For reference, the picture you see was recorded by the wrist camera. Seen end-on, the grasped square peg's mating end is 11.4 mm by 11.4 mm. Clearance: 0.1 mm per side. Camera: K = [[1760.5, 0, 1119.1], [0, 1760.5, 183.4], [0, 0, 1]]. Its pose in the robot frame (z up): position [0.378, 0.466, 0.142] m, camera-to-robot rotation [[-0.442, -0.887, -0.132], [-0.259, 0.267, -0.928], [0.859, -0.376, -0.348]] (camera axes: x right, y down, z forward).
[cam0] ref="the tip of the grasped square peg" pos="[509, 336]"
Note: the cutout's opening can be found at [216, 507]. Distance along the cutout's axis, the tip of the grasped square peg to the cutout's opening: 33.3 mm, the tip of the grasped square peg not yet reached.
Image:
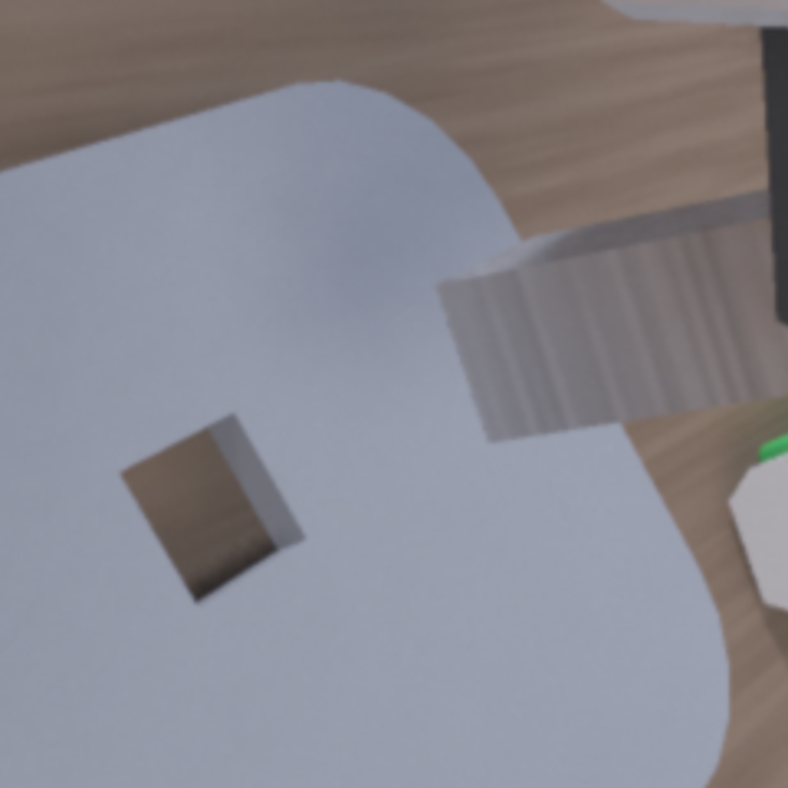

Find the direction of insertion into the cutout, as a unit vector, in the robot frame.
[0.00, 0.00, -1.00]
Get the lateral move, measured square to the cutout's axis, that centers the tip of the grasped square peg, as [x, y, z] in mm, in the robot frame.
[-2.4, -1.3, 0.0]
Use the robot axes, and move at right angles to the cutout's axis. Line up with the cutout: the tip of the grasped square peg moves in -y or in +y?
-y
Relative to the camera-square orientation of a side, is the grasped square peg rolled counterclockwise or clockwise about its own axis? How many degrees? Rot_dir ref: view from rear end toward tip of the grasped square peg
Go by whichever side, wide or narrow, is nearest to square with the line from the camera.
counterclockwise, 13 degrees
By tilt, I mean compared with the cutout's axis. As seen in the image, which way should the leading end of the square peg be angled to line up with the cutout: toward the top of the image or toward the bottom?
bottom
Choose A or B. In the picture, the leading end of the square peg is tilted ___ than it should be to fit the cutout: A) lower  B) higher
B
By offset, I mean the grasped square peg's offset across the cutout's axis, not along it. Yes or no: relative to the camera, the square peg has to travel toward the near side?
No
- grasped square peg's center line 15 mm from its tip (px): [693, 303]
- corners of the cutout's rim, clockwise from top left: [118, 472], [234, 412], [307, 538], [198, 608]
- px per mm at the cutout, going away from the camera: 11.1
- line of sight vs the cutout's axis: 41 degrees
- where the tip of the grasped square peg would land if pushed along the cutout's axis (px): [188, 487]
